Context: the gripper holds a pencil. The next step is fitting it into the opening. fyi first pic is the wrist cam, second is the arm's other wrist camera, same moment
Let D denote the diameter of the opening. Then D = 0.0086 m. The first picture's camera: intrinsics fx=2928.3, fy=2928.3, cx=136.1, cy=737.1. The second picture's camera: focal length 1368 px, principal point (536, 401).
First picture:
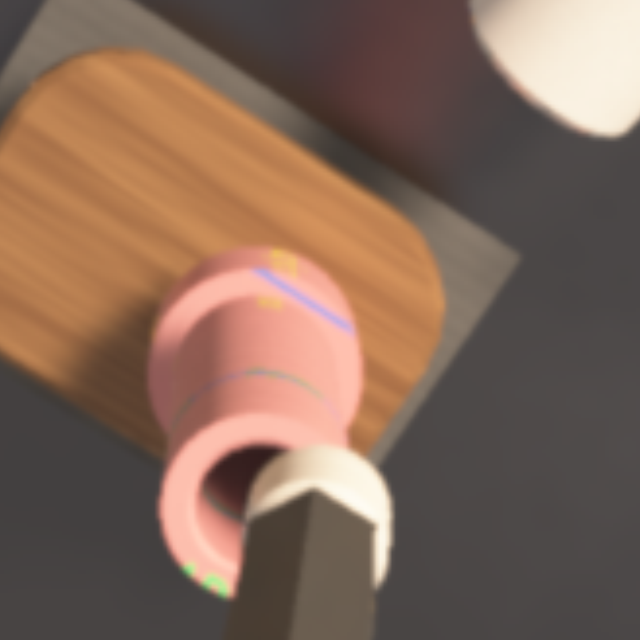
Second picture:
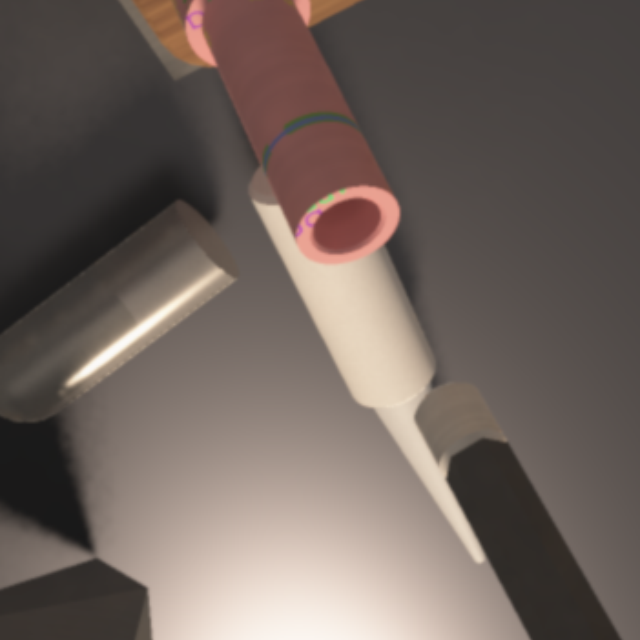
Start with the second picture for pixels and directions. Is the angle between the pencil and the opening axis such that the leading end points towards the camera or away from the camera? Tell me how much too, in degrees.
away, 3°

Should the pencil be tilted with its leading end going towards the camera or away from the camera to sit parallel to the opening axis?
towards

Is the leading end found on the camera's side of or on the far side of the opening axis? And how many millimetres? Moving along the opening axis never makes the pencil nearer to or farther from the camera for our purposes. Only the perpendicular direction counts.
far side, 7.1 mm

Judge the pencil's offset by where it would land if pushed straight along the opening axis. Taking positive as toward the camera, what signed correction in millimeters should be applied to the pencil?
+7.1 mm

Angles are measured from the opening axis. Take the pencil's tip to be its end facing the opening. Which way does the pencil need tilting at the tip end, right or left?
Right

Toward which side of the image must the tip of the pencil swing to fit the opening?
Right

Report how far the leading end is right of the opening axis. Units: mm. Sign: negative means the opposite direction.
1.2

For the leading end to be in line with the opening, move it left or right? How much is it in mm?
left, 1.2 mm
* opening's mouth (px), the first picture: (258, 508)
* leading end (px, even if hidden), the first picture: (319, 508)
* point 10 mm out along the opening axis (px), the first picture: (260, 550)
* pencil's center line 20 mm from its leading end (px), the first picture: (303, 619)
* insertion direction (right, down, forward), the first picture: [0.03, -0.34, 0.94]
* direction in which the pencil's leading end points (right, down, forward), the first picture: [0.10, -0.36, 0.93]
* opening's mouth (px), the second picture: (348, 226)
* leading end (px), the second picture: (443, 401)
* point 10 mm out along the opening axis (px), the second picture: (377, 288)
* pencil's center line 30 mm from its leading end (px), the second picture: (560, 612)
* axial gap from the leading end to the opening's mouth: 23.1 mm
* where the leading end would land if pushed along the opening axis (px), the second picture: (373, 256)
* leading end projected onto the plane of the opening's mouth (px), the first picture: (309, 413)
